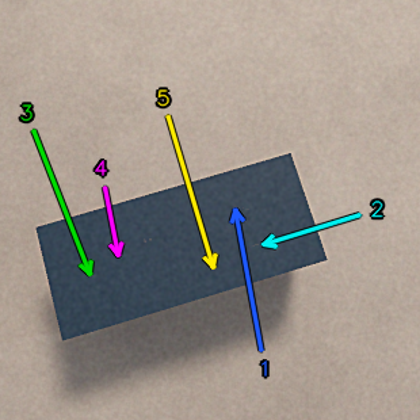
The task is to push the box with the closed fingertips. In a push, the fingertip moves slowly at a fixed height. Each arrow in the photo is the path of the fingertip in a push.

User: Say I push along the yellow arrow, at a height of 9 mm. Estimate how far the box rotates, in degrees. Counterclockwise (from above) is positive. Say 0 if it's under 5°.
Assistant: -37

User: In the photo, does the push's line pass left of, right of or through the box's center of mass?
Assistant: Right of it

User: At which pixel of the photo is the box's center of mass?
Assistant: [184, 249]

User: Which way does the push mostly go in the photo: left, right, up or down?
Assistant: down

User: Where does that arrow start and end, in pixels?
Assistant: From [168, 116] to [213, 266]
